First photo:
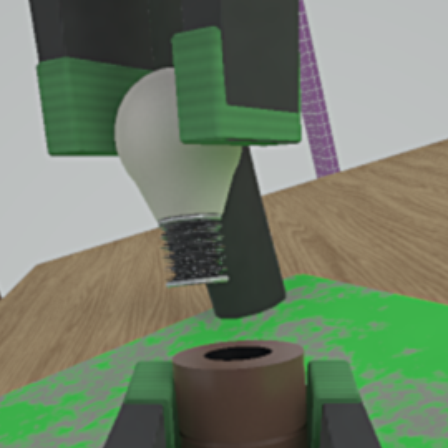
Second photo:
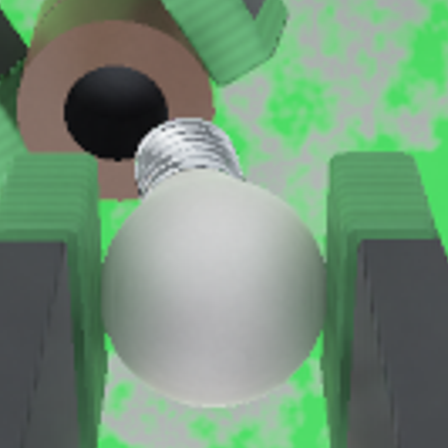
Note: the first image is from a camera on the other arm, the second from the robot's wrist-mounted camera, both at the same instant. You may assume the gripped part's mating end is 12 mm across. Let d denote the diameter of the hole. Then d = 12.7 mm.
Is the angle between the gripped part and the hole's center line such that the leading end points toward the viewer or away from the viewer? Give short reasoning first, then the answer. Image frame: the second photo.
Leading end at (185, 160)
30 mm back along its center line: (219, 317)
If it were straight, that would be at (189, 302)
The difference has a component of 15.5 px away from the viewer
At about 8.89 px/mm, that's 15.5 / 8.89 = 1.7 mm
Its back end leans asin(1.7 / 30) = 3° that way, so its leading end points toward the viewer
Answer: Toward
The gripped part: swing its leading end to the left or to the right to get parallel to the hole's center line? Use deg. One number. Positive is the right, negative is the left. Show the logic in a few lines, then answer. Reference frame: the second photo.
Leading end at (185, 160)
30 mm back along its center line: (219, 317)
If it were straight, that would be at (189, 302)
The difference has a component of 30.9 px to the right
At about 10.56 px/mm, that's 30.9 / 10.56 = 2.9 mm
Its back end leans asin(2.9 / 30) = 6° that way, so its leading end points to the left
Answer: +6
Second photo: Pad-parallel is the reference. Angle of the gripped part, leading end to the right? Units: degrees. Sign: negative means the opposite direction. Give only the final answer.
-7
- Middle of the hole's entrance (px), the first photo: (238, 353)
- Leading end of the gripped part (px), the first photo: (197, 284)
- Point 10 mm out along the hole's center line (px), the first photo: (234, 298)
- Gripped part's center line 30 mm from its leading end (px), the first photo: (176, 113)
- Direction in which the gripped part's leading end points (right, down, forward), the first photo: [0.11, 0.98, 0.17]
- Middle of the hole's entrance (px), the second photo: (116, 114)
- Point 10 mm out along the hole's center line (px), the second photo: (113, 150)
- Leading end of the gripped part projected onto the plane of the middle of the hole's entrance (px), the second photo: (184, 115)
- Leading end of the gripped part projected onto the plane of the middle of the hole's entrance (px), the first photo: (203, 350)
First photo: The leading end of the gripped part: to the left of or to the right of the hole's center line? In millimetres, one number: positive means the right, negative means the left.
-6.4
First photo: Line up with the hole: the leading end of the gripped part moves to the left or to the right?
Right
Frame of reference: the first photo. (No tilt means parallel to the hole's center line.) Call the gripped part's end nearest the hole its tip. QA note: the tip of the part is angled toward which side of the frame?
Right
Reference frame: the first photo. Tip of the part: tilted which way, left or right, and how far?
2° to the right
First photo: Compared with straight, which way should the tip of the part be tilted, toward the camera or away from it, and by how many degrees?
Away from the camera, 6°
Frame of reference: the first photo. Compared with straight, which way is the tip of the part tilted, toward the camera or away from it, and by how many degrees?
Toward the camera, 6°
